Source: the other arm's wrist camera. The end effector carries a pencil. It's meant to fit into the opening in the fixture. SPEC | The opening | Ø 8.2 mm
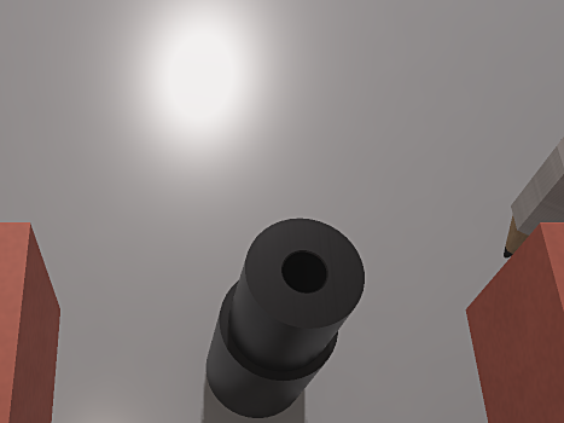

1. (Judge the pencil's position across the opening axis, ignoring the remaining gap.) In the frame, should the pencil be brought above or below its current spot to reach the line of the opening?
Above
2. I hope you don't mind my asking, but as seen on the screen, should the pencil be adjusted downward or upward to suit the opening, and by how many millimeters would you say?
Upward, 8.0 mm
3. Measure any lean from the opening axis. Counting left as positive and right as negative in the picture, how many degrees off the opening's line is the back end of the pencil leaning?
2°
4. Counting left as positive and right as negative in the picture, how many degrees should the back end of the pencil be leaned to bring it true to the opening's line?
-2°
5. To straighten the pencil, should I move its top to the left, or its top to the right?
Top to the right
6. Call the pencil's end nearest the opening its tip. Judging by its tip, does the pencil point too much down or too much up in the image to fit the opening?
down
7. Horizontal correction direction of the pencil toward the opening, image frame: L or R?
L
